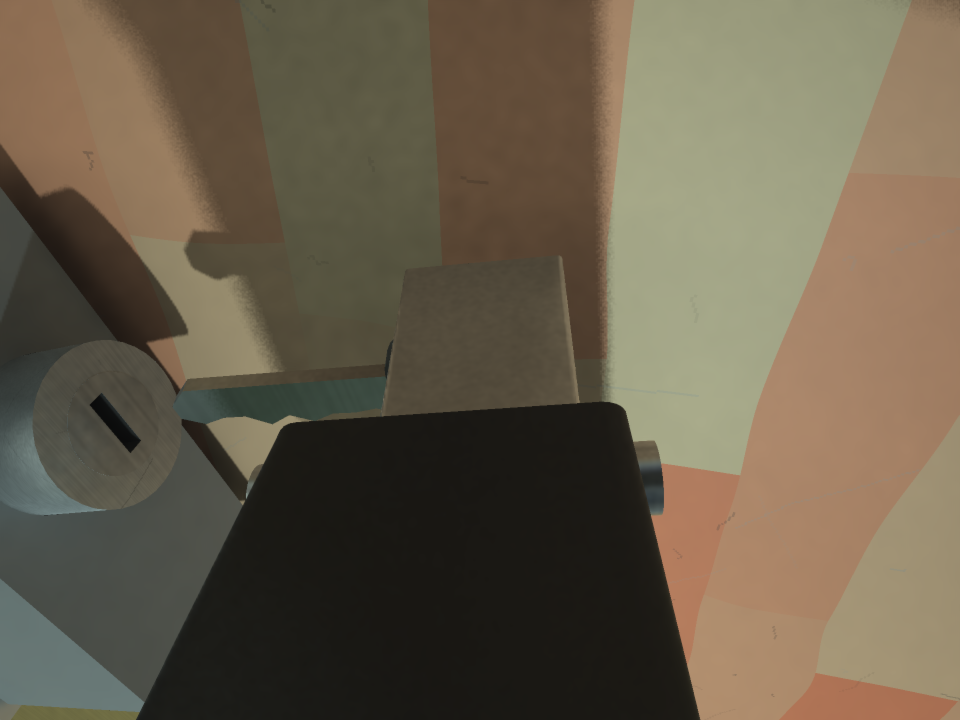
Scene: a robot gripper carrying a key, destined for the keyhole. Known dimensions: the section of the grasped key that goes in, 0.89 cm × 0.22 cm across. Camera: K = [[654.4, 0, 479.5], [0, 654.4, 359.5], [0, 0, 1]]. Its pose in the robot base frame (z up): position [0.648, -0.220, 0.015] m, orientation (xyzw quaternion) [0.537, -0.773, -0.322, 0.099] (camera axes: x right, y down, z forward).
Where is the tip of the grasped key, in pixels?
(179, 406)
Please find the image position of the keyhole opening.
(116, 423)
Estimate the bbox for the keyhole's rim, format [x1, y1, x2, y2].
[89, 392, 140, 453]
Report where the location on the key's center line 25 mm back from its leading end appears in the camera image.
(353, 394)
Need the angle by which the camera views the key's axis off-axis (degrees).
59°
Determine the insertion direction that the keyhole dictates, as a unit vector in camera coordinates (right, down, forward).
[-0.93, 0.14, 0.34]
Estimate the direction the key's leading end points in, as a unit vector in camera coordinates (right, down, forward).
[-0.99, 0.07, 0.10]
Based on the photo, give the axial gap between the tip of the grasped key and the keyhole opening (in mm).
10 mm
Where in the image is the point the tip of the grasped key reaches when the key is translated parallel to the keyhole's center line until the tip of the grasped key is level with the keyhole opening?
(124, 414)
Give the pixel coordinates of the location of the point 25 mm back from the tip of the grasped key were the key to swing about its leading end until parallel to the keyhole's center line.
(331, 384)
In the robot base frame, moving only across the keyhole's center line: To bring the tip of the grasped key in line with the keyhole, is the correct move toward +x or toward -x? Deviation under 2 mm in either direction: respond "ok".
ok
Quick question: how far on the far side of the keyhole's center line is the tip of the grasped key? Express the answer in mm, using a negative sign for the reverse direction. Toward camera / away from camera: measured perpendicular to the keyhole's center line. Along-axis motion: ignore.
2
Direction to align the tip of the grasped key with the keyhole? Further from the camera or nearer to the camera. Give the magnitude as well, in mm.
nearer, 2 mm
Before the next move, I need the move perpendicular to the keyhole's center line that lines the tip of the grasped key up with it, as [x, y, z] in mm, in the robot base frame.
[0.1, 0.0, 1.9]
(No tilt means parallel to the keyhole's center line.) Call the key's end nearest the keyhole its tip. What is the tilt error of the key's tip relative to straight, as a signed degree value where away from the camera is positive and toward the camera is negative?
-14°
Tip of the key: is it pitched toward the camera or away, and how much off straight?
Toward, 14°
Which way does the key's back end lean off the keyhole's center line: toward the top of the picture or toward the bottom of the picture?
down
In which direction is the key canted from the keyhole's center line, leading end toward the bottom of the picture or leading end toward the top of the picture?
up
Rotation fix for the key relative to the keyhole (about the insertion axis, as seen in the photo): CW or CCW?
CW
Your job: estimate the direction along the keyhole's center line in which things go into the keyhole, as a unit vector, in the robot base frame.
[0.10, 0.99, 0.00]
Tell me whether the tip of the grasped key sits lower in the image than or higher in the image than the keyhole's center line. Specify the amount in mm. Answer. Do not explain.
higher, 1 mm
